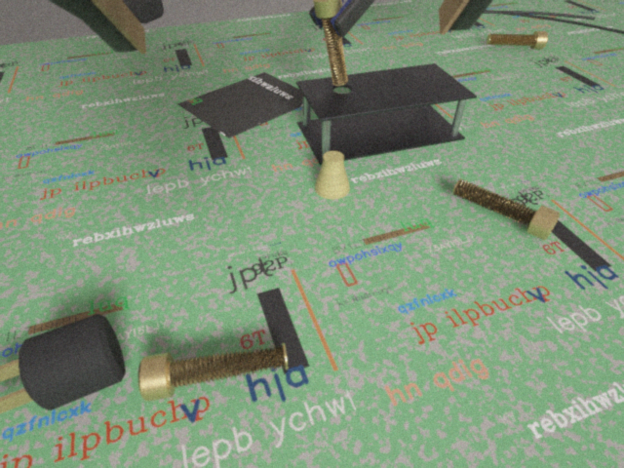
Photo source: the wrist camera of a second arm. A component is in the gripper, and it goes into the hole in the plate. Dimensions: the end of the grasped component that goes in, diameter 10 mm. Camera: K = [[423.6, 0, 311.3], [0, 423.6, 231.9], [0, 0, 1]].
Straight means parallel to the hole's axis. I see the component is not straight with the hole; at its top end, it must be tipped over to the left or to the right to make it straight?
It must be tipped to the right.

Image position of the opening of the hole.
(342,88)

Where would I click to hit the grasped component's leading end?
(340,82)

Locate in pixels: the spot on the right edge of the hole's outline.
(351,89)

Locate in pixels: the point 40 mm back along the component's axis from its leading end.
(329,15)

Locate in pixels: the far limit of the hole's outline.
(342,84)

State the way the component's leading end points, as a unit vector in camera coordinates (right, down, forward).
[0.20, 0.68, 0.70]

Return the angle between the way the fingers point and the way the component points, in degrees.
66°

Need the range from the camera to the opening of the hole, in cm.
28.3 cm

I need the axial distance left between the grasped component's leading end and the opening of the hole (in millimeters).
3 mm

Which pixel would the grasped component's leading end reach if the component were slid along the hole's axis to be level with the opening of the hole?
(340,87)

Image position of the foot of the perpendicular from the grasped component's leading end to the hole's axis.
(342,83)

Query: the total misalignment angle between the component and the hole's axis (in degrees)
11°
